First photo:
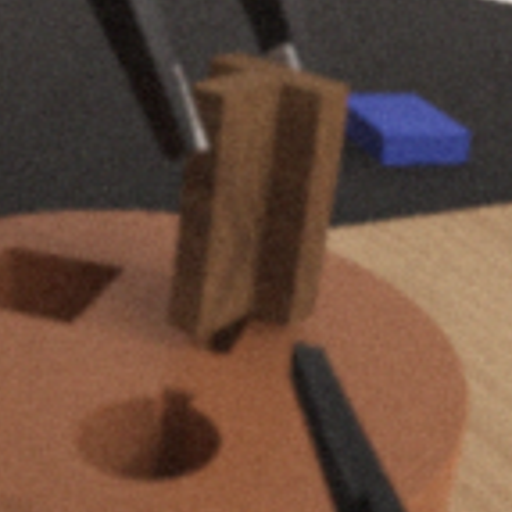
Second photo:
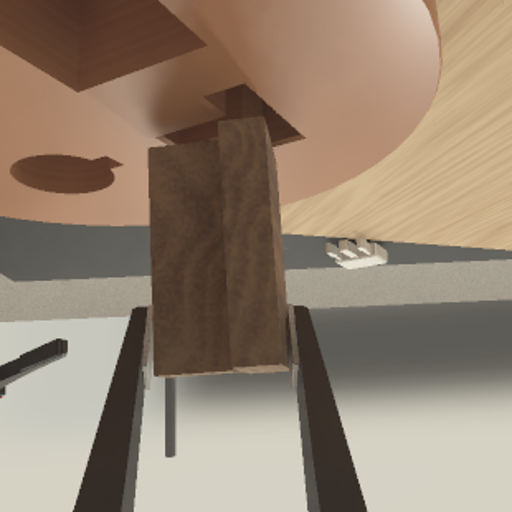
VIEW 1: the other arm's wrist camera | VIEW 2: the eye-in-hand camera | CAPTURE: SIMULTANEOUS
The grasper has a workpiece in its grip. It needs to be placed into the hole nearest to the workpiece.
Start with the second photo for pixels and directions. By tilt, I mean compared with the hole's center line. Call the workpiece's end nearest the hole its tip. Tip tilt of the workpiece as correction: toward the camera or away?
As correction, the tip should be tilted 3° away from the camera.

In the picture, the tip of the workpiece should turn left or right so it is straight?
right

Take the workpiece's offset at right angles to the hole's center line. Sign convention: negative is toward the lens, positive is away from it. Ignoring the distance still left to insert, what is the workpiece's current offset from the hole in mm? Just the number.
1.7

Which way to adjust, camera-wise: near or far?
Near.

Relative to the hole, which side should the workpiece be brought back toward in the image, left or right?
Right

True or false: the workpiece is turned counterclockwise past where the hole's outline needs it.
False

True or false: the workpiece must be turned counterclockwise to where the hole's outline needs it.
True
